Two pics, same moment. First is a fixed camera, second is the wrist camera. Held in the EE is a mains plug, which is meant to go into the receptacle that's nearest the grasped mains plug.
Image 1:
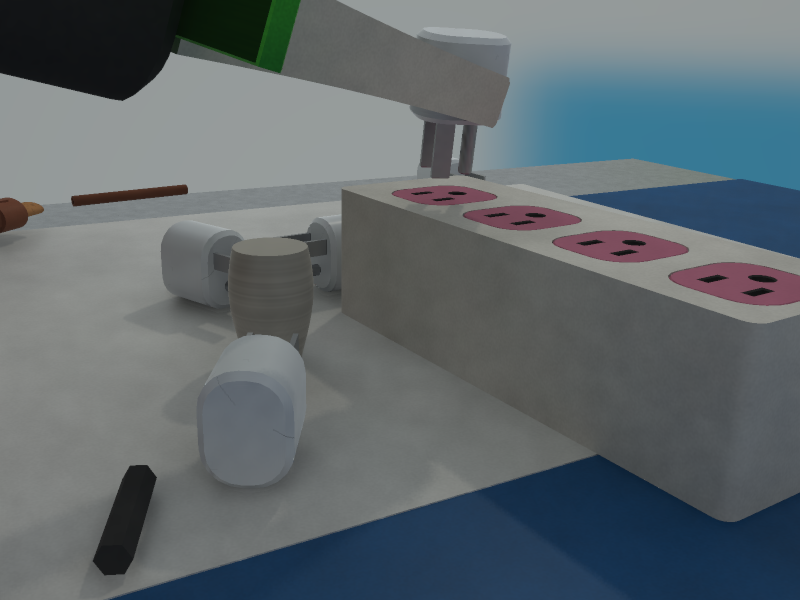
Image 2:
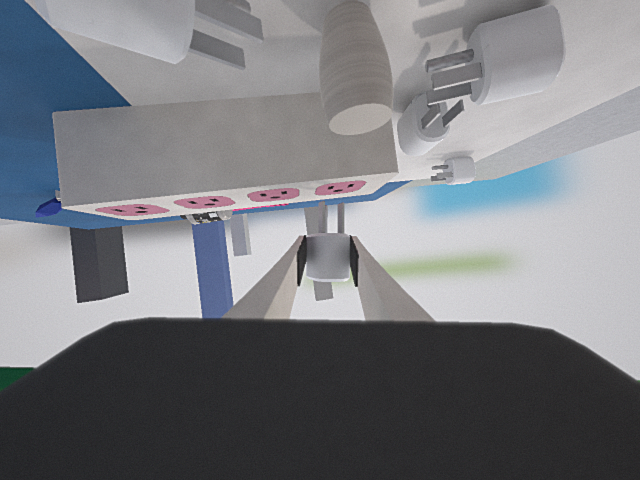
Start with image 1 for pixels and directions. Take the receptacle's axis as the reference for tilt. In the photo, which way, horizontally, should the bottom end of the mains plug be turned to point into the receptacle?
Right
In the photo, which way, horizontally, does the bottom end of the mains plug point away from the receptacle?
Left
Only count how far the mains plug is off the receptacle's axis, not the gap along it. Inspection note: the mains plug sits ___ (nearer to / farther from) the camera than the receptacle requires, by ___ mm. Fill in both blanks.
Nearer to, 11.0 mm
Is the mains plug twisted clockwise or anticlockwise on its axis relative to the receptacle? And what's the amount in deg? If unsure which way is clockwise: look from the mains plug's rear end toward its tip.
clockwise, 18.3°
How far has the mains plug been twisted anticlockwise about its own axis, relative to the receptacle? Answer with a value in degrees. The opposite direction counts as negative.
-18.3
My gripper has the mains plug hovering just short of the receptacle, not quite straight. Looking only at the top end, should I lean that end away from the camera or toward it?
Away from the camera.
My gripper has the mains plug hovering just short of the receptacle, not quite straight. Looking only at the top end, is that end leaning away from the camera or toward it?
Toward the camera.
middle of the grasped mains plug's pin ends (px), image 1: [448, 172]
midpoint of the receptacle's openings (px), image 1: [444, 194]
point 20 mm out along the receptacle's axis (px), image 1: [446, 138]
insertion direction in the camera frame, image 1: [-0.02, 0.95, 0.31]
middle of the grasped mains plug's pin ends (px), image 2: [327, 203]
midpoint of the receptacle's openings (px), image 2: [339, 188]
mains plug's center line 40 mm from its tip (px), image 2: [327, 268]
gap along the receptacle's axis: 9.8 mm
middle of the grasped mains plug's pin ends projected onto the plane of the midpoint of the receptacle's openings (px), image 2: [325, 188]
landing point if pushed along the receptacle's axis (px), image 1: [447, 201]
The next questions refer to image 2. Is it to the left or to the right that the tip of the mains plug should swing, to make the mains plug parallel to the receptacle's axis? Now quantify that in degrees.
left, 7.6°
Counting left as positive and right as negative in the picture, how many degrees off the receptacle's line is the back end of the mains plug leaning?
7.6°
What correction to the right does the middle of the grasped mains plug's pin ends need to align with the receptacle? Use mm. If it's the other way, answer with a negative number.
8.4
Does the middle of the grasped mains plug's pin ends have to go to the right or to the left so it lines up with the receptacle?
right
